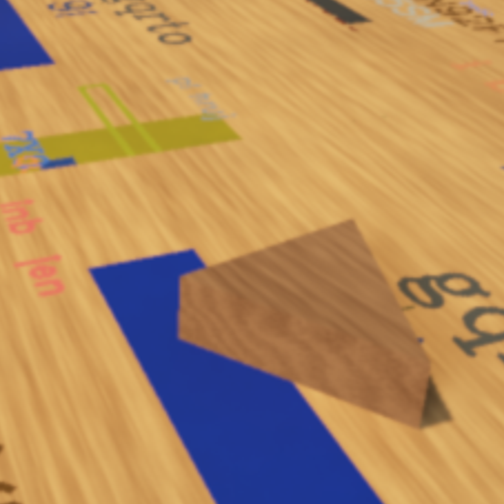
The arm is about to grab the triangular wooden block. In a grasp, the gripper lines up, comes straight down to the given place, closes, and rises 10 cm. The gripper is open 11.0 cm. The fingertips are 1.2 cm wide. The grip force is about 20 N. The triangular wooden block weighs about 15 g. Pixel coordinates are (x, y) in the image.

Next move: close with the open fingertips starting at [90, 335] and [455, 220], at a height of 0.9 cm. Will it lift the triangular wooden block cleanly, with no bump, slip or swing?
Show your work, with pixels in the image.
Way in: clear.
The fingers overlap it by 0.9 cm from their tips.
Width at the pads: 5.2 cm
Once gripped, the pads press on it head-on.
Weight: about 15 g
Center of mass: [314, 312], 1.6 cm horizontally from the middle of where it's gripped
The pads can hold that.
Answer: Yes
